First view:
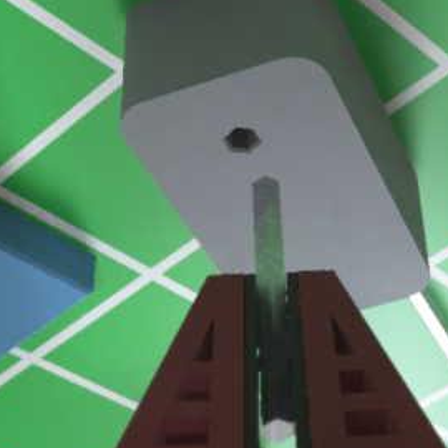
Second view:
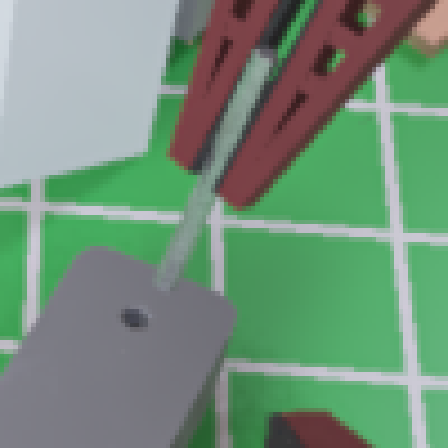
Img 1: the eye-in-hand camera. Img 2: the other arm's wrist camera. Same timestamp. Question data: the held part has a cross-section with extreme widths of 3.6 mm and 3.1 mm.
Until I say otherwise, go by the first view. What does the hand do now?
Tilt the held part's tail end 14 deg to the far side, pivoting on its tip. Turn it 19 deg counterclockwise, as seen from its tail end. Shift the held part 2.7 mm left and 1.3 mm to the far side. Then guide it straight in.
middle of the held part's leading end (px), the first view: [265, 187]
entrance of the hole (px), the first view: [242, 140]
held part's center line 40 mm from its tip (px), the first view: [277, 423]
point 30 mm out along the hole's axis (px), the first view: [247, 339]
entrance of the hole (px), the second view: [136, 317]
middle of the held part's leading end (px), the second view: [164, 285]
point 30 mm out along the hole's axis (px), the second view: [167, 180]
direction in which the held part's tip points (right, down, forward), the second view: [-0.21, 0.69, 0.69]
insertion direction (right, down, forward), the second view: [-0.02, 0.58, 0.81]
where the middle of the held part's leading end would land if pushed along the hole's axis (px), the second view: [155, 323]
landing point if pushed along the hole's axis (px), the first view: [263, 132]

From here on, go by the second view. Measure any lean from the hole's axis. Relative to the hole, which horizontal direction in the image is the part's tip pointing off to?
Left

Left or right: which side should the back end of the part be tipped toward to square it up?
Left

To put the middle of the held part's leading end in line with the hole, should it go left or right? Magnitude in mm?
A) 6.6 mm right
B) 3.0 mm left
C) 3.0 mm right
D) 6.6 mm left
B

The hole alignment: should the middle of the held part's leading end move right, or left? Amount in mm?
left, 3.0 mm

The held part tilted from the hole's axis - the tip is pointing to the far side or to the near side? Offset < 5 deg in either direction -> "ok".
near side

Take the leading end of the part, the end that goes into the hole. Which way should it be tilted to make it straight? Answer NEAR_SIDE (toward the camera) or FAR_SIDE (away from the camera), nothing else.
FAR_SIDE
